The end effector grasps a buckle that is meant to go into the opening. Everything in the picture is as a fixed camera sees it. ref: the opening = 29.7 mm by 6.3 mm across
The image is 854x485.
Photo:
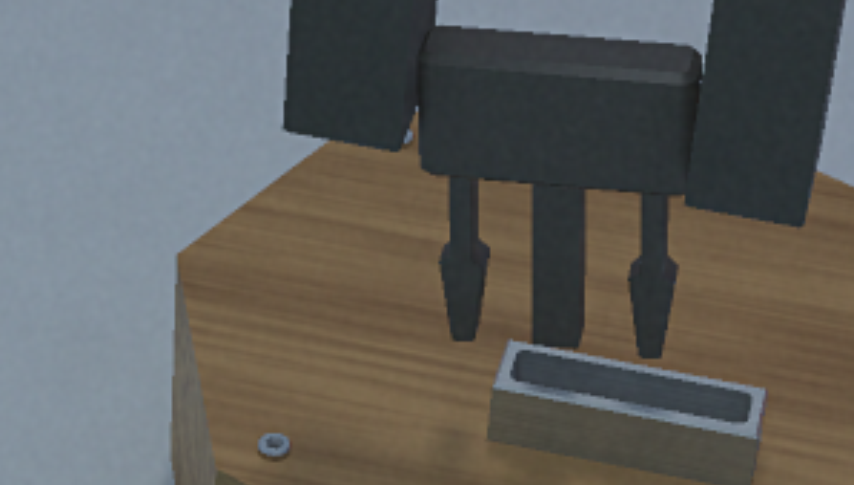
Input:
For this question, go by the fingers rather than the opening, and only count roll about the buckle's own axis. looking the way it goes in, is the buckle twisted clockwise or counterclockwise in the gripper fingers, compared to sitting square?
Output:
counterclockwise
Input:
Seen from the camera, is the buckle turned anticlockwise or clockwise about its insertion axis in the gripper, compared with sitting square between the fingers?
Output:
Anticlockwise
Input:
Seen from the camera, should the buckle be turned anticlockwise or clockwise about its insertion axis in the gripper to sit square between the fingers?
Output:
Clockwise
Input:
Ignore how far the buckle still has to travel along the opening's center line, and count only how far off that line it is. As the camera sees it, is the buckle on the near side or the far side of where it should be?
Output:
the far side
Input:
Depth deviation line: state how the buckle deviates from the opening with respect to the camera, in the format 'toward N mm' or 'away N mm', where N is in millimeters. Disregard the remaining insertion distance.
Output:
away 0.9 mm
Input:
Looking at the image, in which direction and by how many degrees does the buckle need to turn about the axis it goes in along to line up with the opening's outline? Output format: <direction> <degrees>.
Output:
clockwise 2.1
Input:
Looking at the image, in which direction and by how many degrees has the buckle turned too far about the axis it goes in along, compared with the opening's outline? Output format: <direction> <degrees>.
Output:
counterclockwise 2.1
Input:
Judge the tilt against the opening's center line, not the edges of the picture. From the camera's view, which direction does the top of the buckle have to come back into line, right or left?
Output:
Right
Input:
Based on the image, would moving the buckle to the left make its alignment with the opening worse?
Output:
Yes
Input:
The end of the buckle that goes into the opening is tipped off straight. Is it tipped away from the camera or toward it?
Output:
toward
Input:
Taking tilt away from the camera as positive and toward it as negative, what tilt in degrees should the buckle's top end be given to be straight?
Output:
-2.1°
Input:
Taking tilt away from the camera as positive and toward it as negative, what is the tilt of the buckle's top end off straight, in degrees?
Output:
+2.1°
